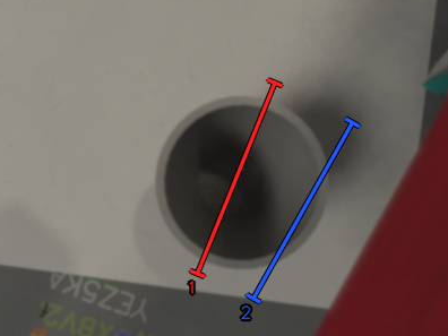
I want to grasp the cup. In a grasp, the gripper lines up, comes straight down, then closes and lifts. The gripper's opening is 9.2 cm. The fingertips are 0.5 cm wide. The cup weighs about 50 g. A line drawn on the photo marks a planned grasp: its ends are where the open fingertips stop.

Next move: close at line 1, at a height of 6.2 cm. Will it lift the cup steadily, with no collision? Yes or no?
Yes
